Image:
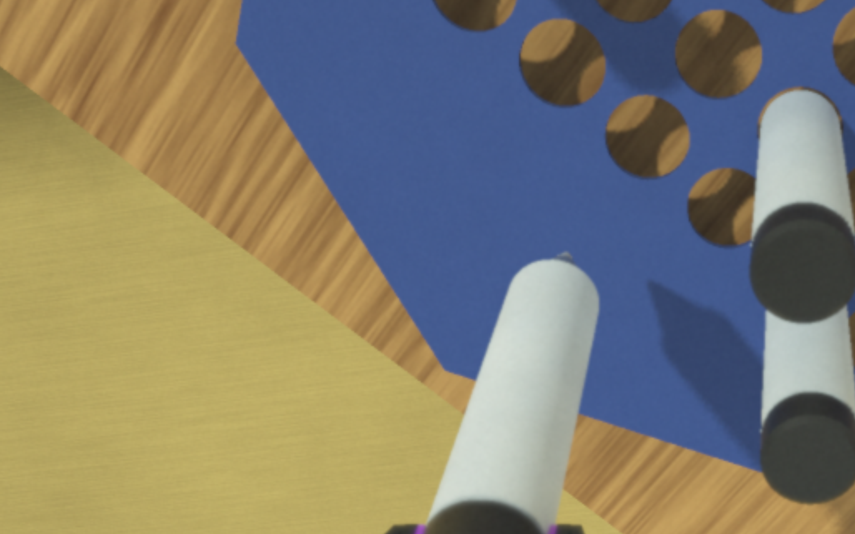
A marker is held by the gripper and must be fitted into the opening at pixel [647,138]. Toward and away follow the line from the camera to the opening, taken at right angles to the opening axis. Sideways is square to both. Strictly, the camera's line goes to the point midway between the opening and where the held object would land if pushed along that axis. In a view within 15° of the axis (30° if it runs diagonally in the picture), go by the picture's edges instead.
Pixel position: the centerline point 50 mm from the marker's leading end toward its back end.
x=531, y=384
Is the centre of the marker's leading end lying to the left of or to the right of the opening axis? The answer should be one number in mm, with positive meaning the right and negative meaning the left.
-5.6
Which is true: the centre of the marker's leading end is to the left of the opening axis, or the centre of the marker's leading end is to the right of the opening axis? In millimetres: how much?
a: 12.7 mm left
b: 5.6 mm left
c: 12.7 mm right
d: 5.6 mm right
b
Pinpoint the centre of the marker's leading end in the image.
x=566, y=256
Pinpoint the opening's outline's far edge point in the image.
x=631, y=176
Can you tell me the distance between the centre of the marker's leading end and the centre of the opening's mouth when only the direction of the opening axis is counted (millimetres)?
29.1 mm
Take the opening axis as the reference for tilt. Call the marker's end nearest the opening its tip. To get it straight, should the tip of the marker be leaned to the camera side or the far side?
Lean it 3° to the far side.
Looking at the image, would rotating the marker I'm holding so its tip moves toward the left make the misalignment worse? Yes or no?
Yes
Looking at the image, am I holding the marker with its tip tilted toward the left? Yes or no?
Yes
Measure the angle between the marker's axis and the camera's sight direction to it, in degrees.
24 degrees
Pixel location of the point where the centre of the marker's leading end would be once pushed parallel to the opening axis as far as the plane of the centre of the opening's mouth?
x=587, y=209
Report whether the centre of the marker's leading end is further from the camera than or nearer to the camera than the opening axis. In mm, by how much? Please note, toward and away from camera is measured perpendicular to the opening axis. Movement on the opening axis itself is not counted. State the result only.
Further, 18.8 mm
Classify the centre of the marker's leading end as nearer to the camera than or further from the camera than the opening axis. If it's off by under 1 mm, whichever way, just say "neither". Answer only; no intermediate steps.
Further
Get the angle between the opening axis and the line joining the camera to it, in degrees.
15 degrees
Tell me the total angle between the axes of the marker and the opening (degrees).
4 degrees
